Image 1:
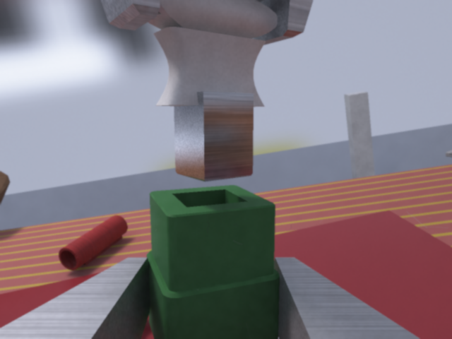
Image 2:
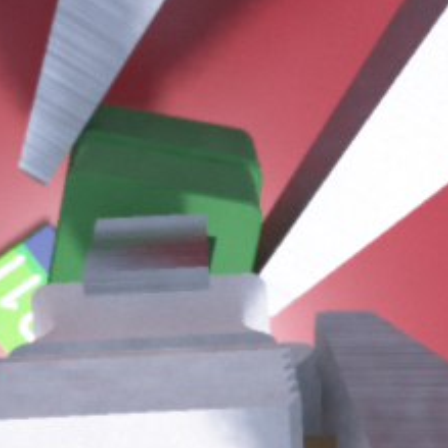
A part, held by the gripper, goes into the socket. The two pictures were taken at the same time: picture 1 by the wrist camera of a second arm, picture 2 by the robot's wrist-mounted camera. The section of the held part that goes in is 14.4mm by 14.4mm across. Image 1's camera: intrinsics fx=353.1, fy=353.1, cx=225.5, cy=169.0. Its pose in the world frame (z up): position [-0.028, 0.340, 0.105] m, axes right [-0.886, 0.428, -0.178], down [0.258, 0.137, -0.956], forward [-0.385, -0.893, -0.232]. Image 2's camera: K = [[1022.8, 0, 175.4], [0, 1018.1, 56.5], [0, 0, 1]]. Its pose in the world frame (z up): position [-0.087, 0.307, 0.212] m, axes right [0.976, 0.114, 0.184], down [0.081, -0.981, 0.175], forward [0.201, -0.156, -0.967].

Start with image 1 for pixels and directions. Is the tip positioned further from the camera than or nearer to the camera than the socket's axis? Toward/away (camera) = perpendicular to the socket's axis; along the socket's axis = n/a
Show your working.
Image 1: tip at (213, 174), socket at (208, 197)
Image 2: tip at (154, 265), socket at (149, 280)
Let g be the gap along the axis, d the offset away from image 1's camera, and s the offset to the right in image 1
s ≈ 1.5 mm
In image 1 it looks 5.8 mm out along the axis: 0.97 g + 0.23 d = 5.8
In image 2 it looks -2.0 mm out along the axis: 0.37 g + 0.85 d - 0.38 s = -2.0
Solving: g = 7.1 mm, d = -4.8 mm
So: nearer
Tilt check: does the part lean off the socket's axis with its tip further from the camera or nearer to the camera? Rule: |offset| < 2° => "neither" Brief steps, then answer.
Tip at (213, 174)
30 mm back along its center line: (212, 54)
If it were straight, that would be at (212, 54)
The difference has a component of 0.0 px nearer to the camera
At about 0.69 px/mm, that's 0.0 / 0.69 = 0.0 mm
Its tail end leans asin(0.0 / 30) = 0° that way
So: neither
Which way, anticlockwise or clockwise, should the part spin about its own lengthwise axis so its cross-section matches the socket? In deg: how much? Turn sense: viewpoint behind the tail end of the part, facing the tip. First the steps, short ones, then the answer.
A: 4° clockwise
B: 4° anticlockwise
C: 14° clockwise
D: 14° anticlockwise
Across its tip, its midline runs from (190, 177) to (234, 172)
Matched to the socket, that would run from (187, 176) to (237, 173)
So it's rolled about 14° anticlockwise
So: C
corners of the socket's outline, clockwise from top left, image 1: (171, 193), (225, 189), (247, 201), (186, 207)
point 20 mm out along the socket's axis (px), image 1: (207, 124)
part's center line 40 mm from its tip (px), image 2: (142, 414)
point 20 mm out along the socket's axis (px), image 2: (143, 341)
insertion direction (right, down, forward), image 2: [0.01, -0.16, 0.99]
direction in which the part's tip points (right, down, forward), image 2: [0.01, -0.16, 0.99]
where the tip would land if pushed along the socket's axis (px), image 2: (156, 248)
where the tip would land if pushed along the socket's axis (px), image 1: (213, 201)
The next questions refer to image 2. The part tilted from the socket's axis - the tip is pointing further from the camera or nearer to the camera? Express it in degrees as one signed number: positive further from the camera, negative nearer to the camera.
0
